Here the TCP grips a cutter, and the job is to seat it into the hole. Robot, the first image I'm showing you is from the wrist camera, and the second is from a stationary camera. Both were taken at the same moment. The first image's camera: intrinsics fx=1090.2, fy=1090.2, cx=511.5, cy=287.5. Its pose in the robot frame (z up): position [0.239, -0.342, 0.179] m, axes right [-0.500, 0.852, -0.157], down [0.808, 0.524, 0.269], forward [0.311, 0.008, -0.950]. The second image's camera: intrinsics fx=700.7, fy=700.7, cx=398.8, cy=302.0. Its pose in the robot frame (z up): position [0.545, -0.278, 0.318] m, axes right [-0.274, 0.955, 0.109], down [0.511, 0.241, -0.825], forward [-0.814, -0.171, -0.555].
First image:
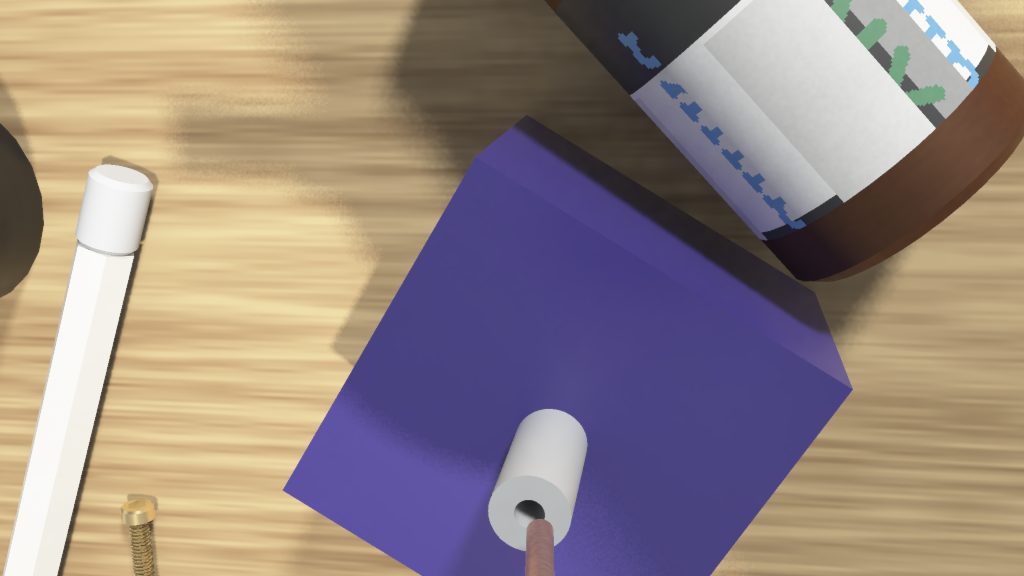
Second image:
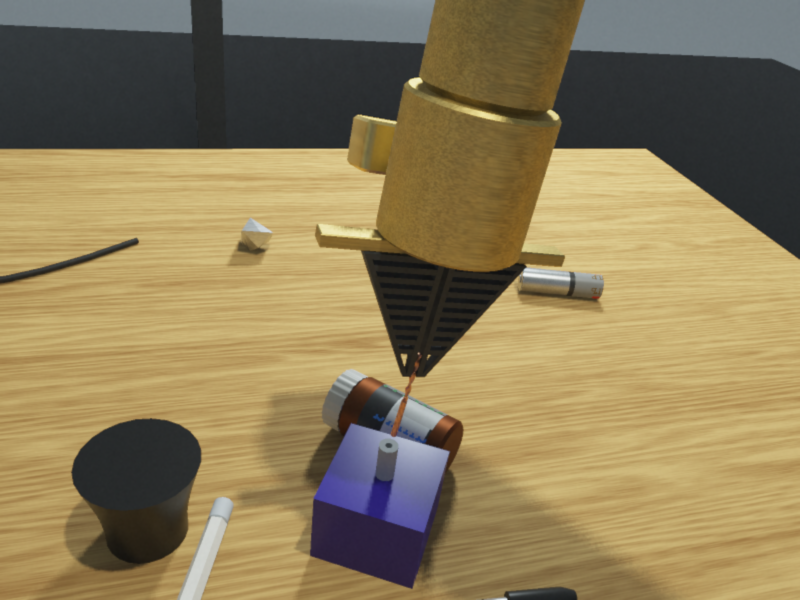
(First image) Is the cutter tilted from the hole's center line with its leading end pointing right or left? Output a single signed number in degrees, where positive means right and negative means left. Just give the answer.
-7
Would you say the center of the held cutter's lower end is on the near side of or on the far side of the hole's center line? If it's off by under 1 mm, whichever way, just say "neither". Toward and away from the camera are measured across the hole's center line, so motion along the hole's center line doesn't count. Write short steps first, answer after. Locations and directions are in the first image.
The first image: leading end at (540, 529), hole at (529, 514)
The second image: leading end at (393, 435), hole at (388, 445)
Let g be the gap along the axis, d the offset away from the first image's camera, and s the offset to the right in the first image
s ≈ 1.6 mm
In the first image it looks 1.3 mm out along the axis: 0.48 g + 0.88 d - 0.01 s = 1.3
In the second image it looks 5.1 mm out along the axis: 0.7 g - 0.71 d + 0.07 s = 5.1
Solving: g = 5.6 mm, d = -1.5 mm
=> Near side
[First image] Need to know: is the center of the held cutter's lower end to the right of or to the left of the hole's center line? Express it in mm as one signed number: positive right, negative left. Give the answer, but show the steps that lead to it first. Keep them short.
Leading end at (540, 529), hole at (529, 514)
Gap along the axis ≈ 5.5 mm
Pushed straight in, it lands at (546, 506)
Its miss has a component of 14.2 px right
Scale that way ≈ 8.64 px/mm
Offset = 14.2 / 8.64 = 1.6 mm
=> +1.6
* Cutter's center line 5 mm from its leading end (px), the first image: (539, 553)
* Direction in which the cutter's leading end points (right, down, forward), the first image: [0.03, -0.29, 0.96]
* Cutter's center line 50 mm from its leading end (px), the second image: (418, 357)
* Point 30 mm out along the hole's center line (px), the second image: (395, 400)
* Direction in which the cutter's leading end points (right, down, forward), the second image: [-0.23, 0.82, 0.53]
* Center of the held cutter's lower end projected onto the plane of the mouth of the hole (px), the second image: (392, 443)
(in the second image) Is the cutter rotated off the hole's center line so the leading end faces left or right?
Left
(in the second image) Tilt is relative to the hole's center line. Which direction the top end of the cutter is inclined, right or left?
It is inclined to the right.
